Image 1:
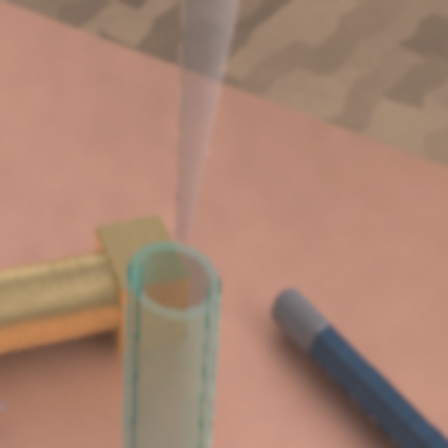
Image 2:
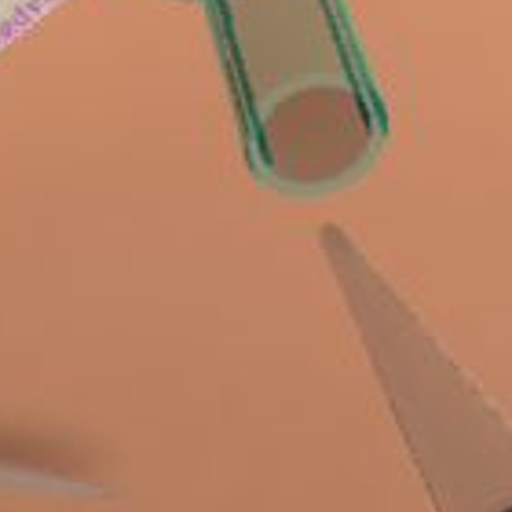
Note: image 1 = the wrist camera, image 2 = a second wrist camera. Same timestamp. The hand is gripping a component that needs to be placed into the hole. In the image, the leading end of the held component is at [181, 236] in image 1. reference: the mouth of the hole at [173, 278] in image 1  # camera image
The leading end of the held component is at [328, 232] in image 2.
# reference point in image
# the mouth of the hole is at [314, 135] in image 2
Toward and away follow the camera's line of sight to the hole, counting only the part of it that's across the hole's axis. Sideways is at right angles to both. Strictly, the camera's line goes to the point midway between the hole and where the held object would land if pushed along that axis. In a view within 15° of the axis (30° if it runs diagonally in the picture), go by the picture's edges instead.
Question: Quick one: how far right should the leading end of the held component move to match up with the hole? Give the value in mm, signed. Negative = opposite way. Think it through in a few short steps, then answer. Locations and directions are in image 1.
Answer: Tip at [181, 236], hole at [173, 278]
Gap along the axis ≈ 10.5 mm
Pushed straight in, it lands at [178, 301]
Its miss has a component of 5.8 px right
Scale that way ≈ 7.86 px/mm
Offset = 5.8 / 7.86 = 0.7 mm
Answer: -0.7
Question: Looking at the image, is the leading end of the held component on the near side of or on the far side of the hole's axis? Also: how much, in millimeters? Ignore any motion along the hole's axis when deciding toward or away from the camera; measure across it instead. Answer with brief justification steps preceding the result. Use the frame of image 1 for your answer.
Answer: Image 1: tip at [181, 236], hole at [173, 278]
Image 2: tip at [328, 232], hole at [314, 135]
Let g be the gap along the axis, d the offset away from image 1's camera, and s the offset to the right in image 1
s ≈ 0.7 mm
In image 1 it looks 4.8 mm out along the axis: 0.69 g + 0.72 d = 4.8
In image 2 it looks 8.2 mm out along the axis: 0.52 g - 0.68 d + 0.51 s = 8.2
Solving: g = 10.6 mm, d = -3.5 mm
Answer: 3.5 mm to the near side
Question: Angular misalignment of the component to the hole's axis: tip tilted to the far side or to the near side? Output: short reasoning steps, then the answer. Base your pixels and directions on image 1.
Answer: Tip at [181, 236]
20 mm back along its center line: [198, 93]
If it were straight, that would be at [188, 104]
The difference has a component of 13.1 px to the far side
At about 5.42 px/mm, that's 13.1 / 5.42 = 2.4 mm
Its tail end leans asin(2.4 / 20) = 7° that way, so its tip points to the near side
Answer: near side
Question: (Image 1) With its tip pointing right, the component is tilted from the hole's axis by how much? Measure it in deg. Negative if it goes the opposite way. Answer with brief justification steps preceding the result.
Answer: Tip at [181, 236]
20 mm back along its center line: [198, 93]
If it were straight, that would be at [188, 104]
The difference has a component of 10.2 px right
At about 8.4 px/mm, that's 10.2 / 8.4 = 1.2 mm
Its tail end leans asin(1.2 / 20) = 3° that way, so its tip points left
Answer: -3
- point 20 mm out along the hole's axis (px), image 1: [179, 154]
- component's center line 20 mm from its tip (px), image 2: [398, 344]
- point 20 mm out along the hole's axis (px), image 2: [355, 258]
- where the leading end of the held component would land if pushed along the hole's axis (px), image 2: [308, 170]
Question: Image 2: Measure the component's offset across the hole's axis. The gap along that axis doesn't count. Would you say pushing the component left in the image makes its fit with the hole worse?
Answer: Yes
